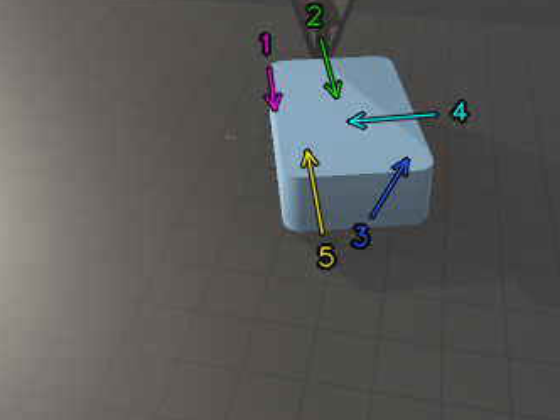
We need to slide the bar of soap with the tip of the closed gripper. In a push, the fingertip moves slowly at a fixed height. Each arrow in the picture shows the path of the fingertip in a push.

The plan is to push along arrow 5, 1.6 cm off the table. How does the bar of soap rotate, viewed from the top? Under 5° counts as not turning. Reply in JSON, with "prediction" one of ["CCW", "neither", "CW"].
{"prediction": "CW"}
